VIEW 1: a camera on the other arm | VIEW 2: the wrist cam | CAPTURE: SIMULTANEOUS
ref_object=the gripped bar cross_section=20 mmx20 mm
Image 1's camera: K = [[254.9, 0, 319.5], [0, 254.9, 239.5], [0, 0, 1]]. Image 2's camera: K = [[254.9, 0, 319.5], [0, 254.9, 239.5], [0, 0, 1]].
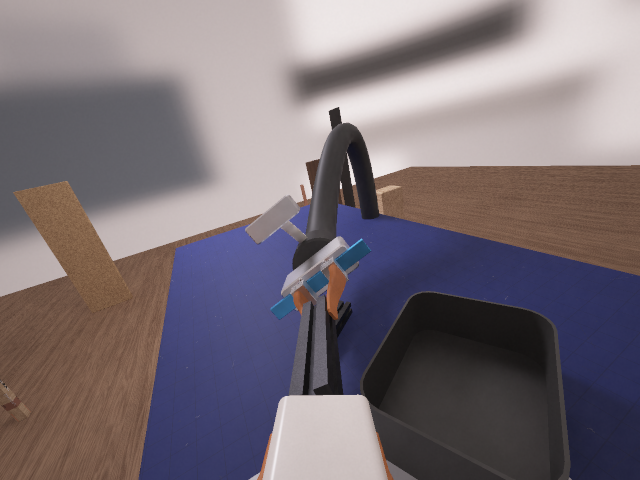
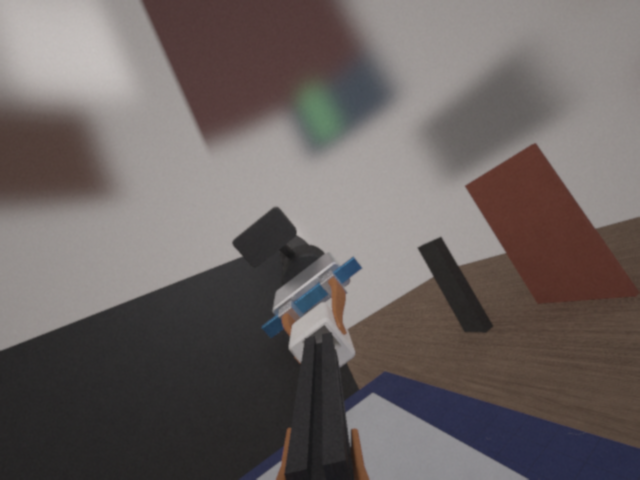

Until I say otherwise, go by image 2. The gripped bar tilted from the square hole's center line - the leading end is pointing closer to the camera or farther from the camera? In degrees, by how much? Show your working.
Leading end at (321, 348)
50 mm back along its center line: (321, 393)
If it were straight, that would be at (325, 397)
The difference has a component of 4.8 px closer to the camera
At about 1.81 px/mm, that's 4.8 / 1.81 = 2.7 mm
Its rear end leans asin(2.7 / 50) = 3° that way, so its leading end points farther from the camera
Answer: Farther, 3°

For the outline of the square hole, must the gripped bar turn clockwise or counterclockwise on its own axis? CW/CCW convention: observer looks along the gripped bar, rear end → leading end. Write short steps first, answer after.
Across its leading end, its midline runs from (307, 351) to (335, 345)
Matched to the square hole, that would run from (310, 356) to (332, 340)
So it's rolled about 24° clockwise
Answer: Counterclockwise

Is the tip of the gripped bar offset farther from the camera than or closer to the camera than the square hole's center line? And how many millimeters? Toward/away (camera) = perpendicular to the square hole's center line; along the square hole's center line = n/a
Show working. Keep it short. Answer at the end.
Image 2: leading end at (321, 348), square hole at (321, 343)
Image 1: leading end at (317, 409), square hole at (316, 421)
Let g be the gap along the axis, d the offset away from image 2's camera, and s the offset to the right in image 2
s ≈ -0.4 mm
In image 2 it looks 2.9 mm out along the axis: 0.46 g + 0.89 d = 2.9
In image 1 it looks 4.7 mm out along the axis: 0.67 g - 0.61 d - 0.42 s = 4.7
Solving: g = 6.6 mm, d = -0.2 mm
Answer: Closer, 0.2 mm

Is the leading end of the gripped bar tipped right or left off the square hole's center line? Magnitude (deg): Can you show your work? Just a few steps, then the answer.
Leading end at (321, 348)
50 mm back along its center line: (321, 393)
If it were straight, that would be at (325, 397)
The difference has a component of 3.8 px left
At about 1.93 px/mm, that's 3.8 / 1.93 = 2.0 mm
Its rear end leans asin(2.0 / 50) = 2° that way, so its leading end points right
Answer: Right, 2°

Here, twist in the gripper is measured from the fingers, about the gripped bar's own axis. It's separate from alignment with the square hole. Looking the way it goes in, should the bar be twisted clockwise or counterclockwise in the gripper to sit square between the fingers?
It should be twisted clockwise in the gripper.
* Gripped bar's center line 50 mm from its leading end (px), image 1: (318, 344)
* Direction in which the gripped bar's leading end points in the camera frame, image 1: [0.00, 0.18, -0.98]
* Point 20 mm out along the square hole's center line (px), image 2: (323, 358)
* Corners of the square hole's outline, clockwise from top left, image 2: (301, 341), (324, 324), (341, 346), (319, 363)
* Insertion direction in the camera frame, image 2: [-0.04, -0.09, 1.00]
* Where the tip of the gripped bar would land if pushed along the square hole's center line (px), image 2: (321, 343)
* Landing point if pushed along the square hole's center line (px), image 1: (316, 421)

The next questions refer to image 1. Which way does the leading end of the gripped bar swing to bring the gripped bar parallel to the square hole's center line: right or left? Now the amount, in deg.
0°

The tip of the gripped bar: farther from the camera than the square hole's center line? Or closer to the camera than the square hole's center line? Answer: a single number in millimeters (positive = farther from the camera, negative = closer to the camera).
-0.3

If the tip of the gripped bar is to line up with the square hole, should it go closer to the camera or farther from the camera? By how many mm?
Farther, 0.3 mm

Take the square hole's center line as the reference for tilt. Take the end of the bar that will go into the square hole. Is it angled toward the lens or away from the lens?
Away from the lens

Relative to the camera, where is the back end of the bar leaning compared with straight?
Toward the camera
